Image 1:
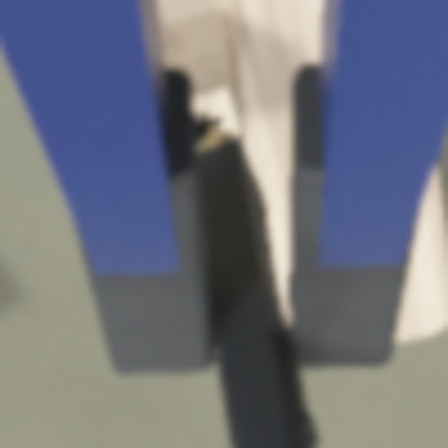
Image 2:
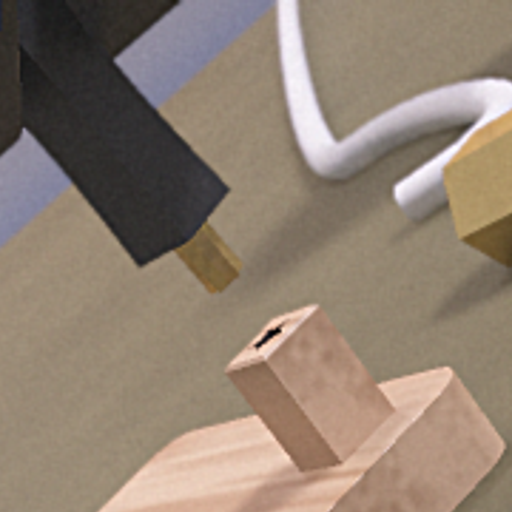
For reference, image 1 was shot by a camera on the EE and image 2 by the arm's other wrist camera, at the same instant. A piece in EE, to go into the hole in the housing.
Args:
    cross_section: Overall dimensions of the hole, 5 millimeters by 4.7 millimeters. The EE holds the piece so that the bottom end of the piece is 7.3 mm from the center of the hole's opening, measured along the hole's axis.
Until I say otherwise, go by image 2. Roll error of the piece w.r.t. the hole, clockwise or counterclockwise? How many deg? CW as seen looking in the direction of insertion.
Unclear from this view: somewhere between 11 deg clockwise and 19 deg counterclockwise. I'd look again from closer, or from another side.
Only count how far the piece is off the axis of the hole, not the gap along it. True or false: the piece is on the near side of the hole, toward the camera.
True
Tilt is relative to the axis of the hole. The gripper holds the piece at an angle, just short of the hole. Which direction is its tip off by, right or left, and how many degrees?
Right, 4 degrees
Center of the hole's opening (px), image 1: (206, 128)
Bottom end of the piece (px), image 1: (218, 140)
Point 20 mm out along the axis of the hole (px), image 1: (215, 258)
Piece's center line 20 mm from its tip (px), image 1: (241, 270)
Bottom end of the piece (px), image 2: (228, 281)
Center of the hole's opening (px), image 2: (268, 336)
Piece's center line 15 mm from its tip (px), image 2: (120, 154)
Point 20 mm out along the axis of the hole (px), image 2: (140, 164)
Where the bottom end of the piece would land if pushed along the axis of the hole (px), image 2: (275, 344)
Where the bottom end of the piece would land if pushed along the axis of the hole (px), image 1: (214, 92)
